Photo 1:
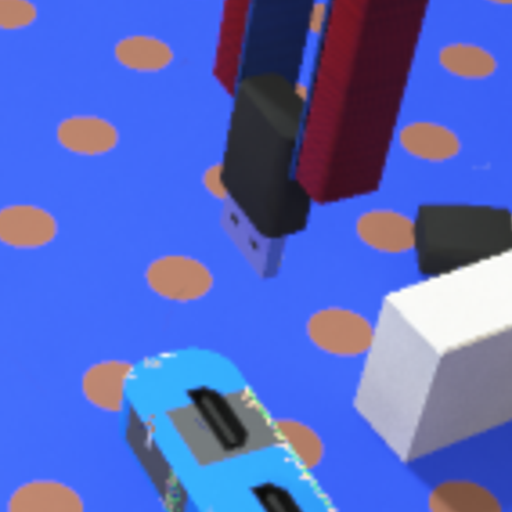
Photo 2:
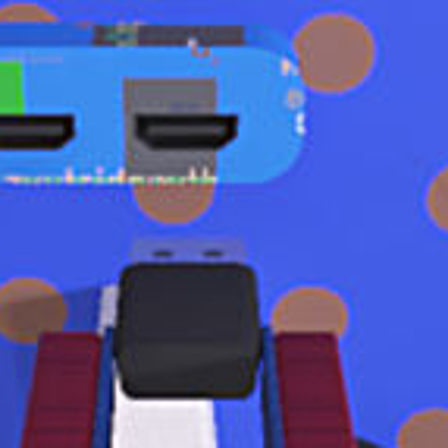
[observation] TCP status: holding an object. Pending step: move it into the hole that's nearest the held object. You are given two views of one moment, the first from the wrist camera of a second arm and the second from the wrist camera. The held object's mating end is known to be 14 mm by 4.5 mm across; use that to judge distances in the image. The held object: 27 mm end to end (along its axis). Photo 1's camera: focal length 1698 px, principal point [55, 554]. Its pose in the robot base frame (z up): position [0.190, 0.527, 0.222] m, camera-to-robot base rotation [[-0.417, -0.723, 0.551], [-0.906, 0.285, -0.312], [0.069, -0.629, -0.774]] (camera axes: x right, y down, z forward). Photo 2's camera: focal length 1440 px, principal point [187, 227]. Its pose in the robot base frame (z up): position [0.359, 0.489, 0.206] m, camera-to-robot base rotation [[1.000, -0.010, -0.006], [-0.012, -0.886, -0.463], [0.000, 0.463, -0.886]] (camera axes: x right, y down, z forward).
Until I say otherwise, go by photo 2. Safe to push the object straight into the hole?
Yes. It's lined up and straight, so slide it straight in.
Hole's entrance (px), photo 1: [219, 417]
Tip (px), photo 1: [252, 249]
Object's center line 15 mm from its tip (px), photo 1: [268, 172]
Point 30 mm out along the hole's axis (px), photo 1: [246, 286]
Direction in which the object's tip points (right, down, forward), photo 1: [-0.06, 0.63, 0.78]
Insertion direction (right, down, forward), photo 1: [-0.07, 0.63, 0.77]
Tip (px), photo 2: [187, 253]
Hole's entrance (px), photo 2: [186, 131]
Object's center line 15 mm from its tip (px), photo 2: [187, 315]
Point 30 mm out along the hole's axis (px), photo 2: [185, 226]
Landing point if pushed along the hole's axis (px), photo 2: [188, 131]
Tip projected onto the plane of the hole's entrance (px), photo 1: [218, 416]
